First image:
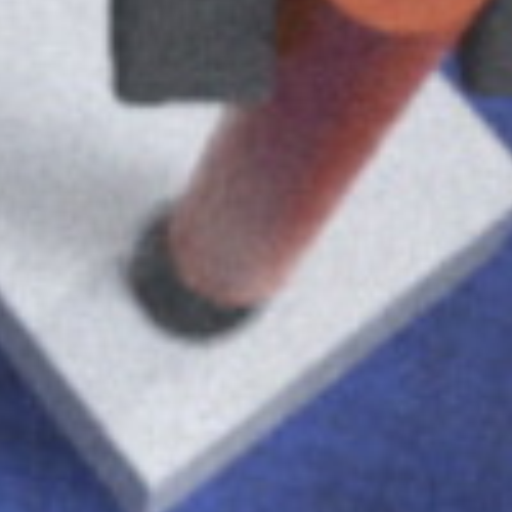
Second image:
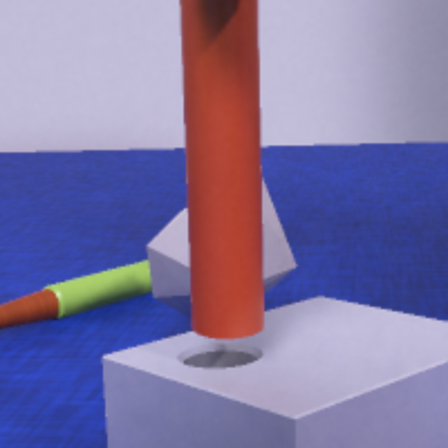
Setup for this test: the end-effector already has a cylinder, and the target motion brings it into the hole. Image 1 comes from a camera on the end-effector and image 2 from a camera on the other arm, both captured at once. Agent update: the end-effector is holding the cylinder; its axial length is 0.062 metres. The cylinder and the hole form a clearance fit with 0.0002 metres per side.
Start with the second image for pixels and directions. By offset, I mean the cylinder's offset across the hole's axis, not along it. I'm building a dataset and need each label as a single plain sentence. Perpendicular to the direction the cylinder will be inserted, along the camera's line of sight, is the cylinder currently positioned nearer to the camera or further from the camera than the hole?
It is positioned nearer to the camera.
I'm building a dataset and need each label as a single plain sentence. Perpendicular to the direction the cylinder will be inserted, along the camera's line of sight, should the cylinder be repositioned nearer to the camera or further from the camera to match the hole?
It should be repositioned further from the camera.
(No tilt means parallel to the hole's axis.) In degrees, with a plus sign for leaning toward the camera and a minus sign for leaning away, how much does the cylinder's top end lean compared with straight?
+4°
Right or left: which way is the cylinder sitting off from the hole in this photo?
right
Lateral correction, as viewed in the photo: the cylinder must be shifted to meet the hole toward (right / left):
Left
